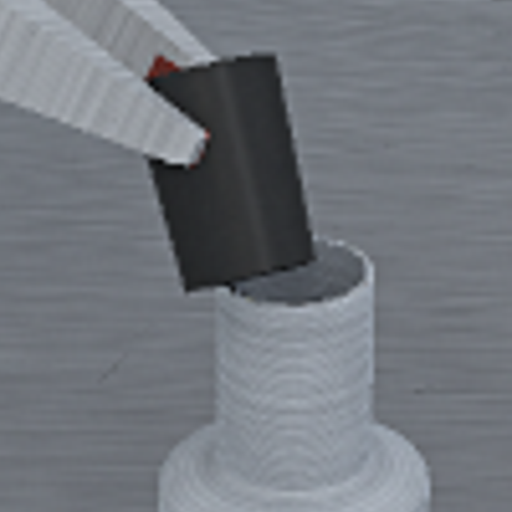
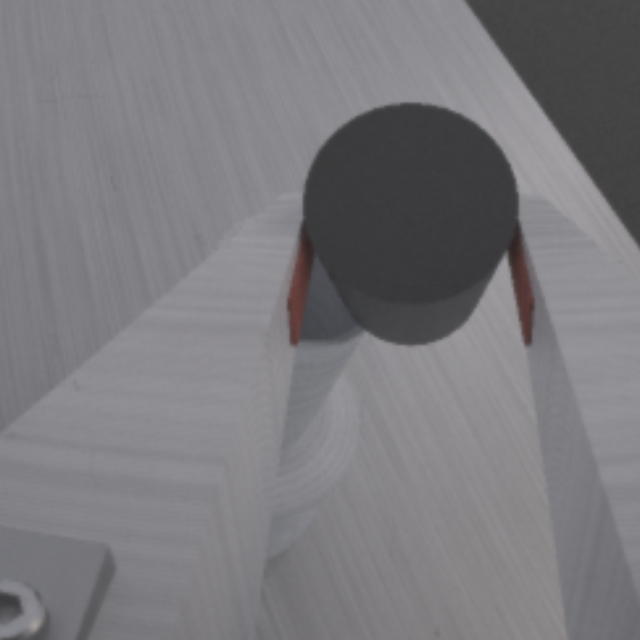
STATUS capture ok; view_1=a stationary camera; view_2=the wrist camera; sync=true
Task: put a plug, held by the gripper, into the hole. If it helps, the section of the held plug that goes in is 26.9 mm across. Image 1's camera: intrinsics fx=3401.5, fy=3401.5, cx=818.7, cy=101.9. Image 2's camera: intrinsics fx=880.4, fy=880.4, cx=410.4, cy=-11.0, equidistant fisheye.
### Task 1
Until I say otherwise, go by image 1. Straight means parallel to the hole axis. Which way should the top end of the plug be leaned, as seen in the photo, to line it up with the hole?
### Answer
Right
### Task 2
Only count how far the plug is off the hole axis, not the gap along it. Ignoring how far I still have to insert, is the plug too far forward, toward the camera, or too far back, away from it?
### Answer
It's too far forward.
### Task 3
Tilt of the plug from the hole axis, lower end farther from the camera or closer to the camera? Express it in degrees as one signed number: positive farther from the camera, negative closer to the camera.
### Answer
-30
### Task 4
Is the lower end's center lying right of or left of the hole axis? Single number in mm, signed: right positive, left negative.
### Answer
-8.3
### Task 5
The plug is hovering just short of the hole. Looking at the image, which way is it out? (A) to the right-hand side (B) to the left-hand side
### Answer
B
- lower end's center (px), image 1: x=251, y=277
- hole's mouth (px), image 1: x=295, y=270
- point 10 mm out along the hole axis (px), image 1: x=296, y=224
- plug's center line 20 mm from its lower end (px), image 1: x=226, y=173
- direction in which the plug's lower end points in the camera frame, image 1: [0.24, 0.97, -0.04]
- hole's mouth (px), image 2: x=296, y=277
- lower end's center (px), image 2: x=410, y=275
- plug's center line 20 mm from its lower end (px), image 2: x=410, y=242
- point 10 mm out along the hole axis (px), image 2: x=312, y=241
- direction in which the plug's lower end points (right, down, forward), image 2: [0.00, 0.55, 0.84]
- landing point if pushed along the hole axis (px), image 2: x=396, y=299
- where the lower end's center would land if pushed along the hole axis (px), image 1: x=251, y=310
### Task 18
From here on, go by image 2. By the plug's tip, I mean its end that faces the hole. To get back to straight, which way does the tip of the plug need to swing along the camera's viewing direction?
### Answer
Toward the camera
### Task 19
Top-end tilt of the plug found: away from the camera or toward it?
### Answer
The top end is tilted 31° toward the camera.
